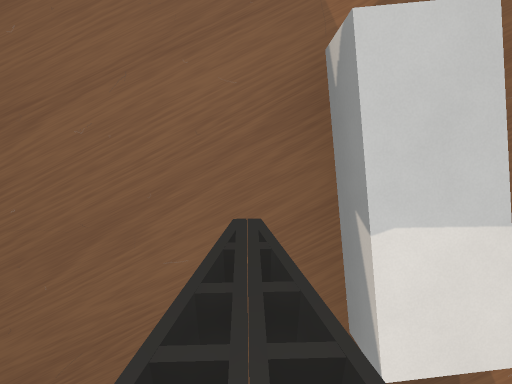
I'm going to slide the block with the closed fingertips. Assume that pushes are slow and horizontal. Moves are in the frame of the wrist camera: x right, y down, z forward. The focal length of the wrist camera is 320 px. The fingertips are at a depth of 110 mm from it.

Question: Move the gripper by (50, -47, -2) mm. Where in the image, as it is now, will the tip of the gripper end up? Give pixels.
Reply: (394, 100)

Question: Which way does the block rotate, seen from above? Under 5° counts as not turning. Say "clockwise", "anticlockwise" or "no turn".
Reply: clockwise

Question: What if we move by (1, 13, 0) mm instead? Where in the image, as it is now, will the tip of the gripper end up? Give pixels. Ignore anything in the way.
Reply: (249, 275)
